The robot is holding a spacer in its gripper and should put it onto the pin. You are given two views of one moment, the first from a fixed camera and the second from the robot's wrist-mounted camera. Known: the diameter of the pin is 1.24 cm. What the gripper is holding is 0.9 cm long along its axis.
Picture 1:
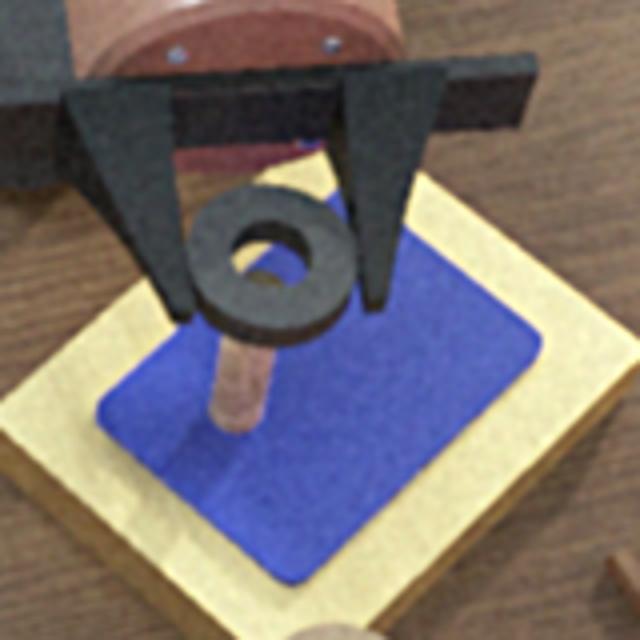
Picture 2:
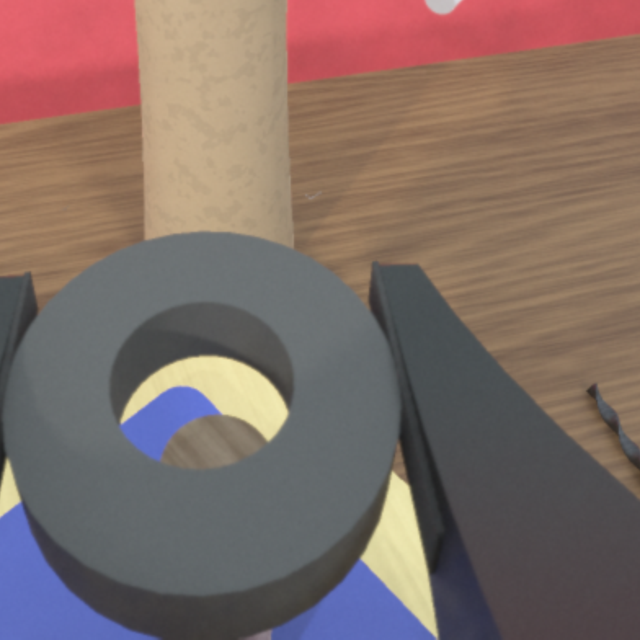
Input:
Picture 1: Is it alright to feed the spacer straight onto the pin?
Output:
Yes. It's lined up and straight, so guide it straight on.
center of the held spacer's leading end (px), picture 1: (267, 276)
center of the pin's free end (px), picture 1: (259, 292)
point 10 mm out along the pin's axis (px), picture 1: (264, 268)
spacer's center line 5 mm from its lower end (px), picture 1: (270, 264)
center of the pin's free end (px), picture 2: (217, 468)
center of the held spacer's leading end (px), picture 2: (205, 432)
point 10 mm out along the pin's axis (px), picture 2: (214, 414)
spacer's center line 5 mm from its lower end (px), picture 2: (203, 403)
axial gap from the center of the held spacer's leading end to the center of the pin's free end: 7 mm
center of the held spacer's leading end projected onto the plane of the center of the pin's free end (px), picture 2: (207, 467)
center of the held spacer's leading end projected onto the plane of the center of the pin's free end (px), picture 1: (264, 292)
